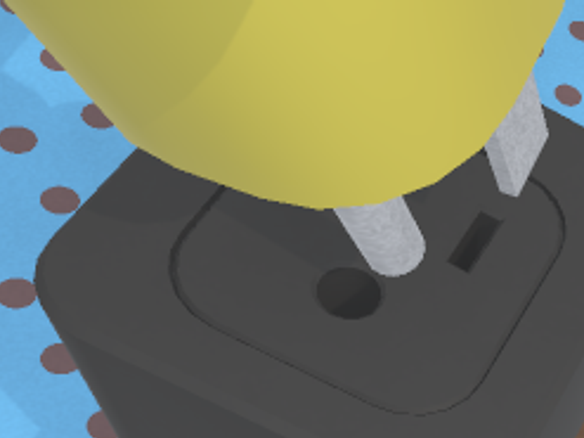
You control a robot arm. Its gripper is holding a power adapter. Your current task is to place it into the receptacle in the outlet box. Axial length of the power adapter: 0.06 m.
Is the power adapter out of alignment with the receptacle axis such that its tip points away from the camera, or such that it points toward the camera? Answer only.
Away
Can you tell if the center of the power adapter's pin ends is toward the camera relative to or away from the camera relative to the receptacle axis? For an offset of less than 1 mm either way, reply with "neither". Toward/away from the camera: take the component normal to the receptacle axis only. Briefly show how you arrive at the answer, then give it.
Tip at (428,192), receptacle at (382,243)
Gap along the axis ≈ 9.2 mm
Pushed straight in, it lands at (425,263)
Its miss has a component of 16.4 px toward the camera
Scale that way ≈ 9.3 px/mm
Offset = 16.4 / 9.3 = 1.8 mm
Answer: Toward
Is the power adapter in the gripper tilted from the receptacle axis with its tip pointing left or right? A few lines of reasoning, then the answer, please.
Tip at (428,192)
10 mm back along its center line: (387,104)
If it were straight, that would be at (431,95)
The difference has a component of 45.1 px left
At about 14.88 px/mm, that's 45.1 / 14.88 = 3.0 mm
Its upper end leans asin(3.0 / 10) = 17° that way, so its tip points right
Answer: Right
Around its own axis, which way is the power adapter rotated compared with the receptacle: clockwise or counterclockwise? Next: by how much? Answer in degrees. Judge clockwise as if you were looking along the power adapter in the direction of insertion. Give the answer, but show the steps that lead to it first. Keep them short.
Across its tip, its midline runs from (384,277) to (470,111)
Matched to the receptacle, that would run from (382,276) to (472,112)
So it's rolled about 1° counterclockwise
Answer: Counterclockwise, 1 degree
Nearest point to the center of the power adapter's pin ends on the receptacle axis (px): (380,168)
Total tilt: 18 degrees
